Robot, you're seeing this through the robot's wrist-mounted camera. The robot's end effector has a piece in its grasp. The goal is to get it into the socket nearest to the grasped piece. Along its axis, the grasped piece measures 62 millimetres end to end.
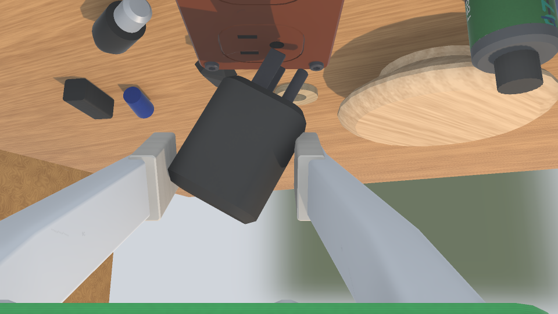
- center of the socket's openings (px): [261, 45]
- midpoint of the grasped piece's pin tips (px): [290, 64]
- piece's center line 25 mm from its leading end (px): [259, 117]
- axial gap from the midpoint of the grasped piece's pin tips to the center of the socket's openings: 6.2 mm
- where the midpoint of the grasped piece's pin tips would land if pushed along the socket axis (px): [290, 50]
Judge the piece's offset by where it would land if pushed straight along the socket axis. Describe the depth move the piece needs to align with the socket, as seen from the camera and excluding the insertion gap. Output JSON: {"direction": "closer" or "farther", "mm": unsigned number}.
{"direction": "closer", "mm": 4.2}
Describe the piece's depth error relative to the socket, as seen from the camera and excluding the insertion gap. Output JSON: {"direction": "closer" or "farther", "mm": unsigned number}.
{"direction": "farther", "mm": 4.2}
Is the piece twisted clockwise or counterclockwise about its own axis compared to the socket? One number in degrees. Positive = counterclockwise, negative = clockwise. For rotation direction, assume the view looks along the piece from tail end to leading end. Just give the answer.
0
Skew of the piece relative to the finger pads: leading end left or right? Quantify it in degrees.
29° right
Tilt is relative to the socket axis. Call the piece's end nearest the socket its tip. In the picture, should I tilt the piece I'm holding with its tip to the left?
Yes
